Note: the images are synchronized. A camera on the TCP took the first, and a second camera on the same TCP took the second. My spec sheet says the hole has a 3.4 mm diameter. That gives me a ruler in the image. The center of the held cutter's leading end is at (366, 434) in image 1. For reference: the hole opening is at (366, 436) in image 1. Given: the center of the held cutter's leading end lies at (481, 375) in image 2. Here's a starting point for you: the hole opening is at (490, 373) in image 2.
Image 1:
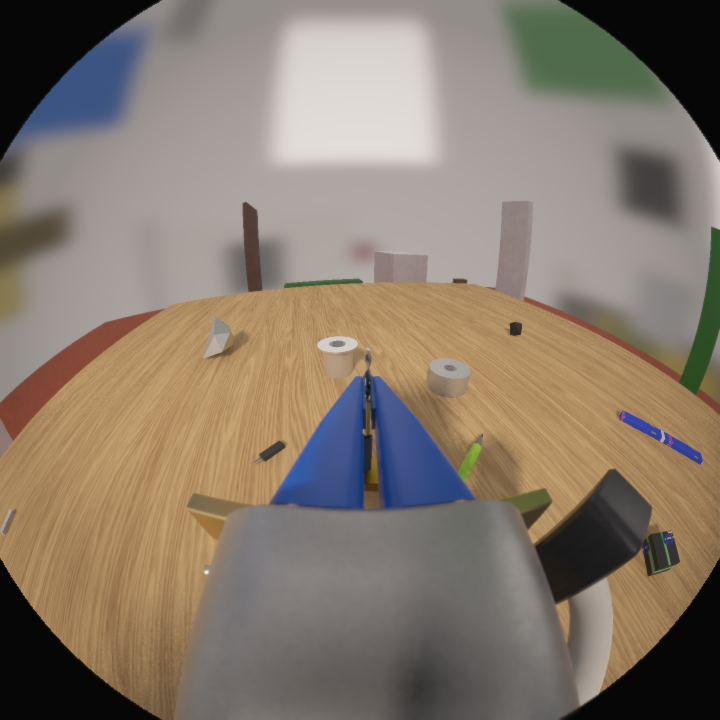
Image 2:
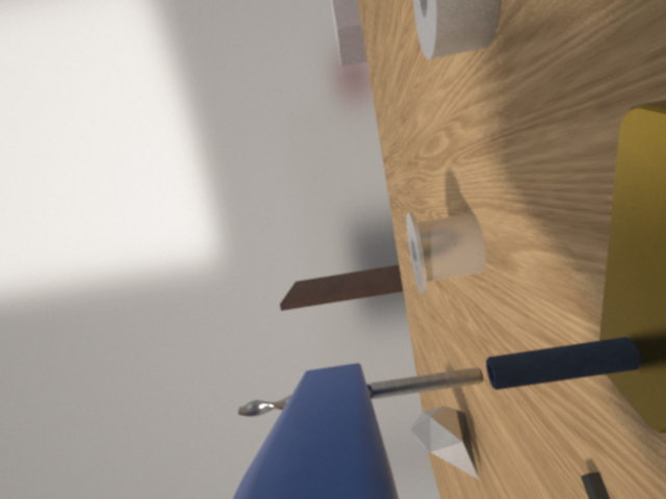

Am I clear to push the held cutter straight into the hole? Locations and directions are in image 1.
Yes. It's lined up and straight, so guide it straight in.
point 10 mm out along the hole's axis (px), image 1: (367, 422)
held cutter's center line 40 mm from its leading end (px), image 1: (367, 367)
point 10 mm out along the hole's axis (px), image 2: (439, 380)
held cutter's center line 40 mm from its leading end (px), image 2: (283, 404)
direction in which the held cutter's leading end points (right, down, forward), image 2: [0.98, -0.16, -0.06]
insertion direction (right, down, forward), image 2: [0.98, -0.16, -0.06]
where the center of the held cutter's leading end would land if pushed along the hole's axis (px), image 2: (490, 373)
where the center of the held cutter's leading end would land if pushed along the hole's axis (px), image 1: (366, 436)
